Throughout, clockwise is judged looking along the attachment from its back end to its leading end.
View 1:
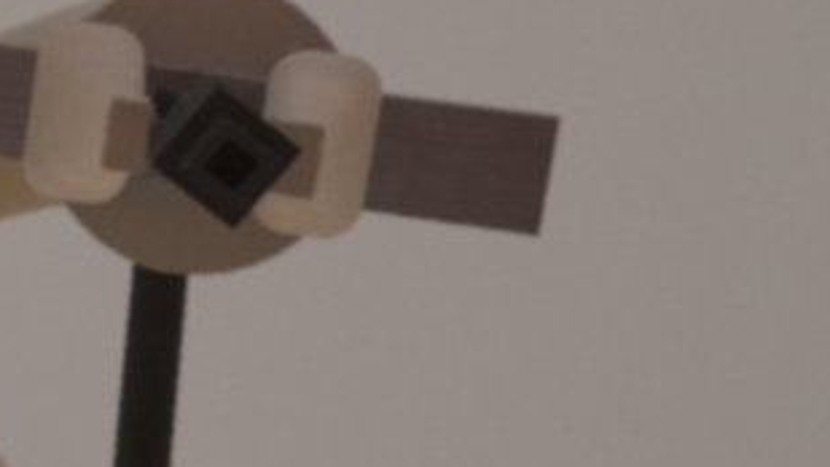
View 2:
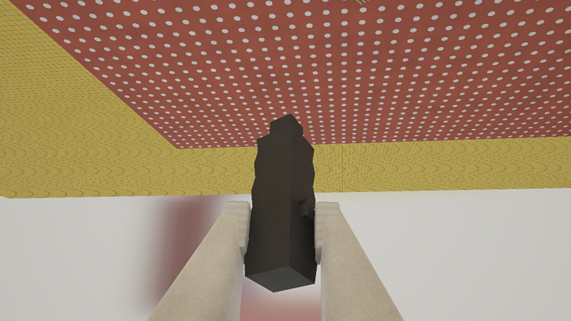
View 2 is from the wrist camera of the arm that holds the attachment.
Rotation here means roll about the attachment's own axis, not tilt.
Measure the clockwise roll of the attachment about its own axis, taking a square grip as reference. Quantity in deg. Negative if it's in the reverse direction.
-31
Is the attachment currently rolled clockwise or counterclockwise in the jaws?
counterclockwise
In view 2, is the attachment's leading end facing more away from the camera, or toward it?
away
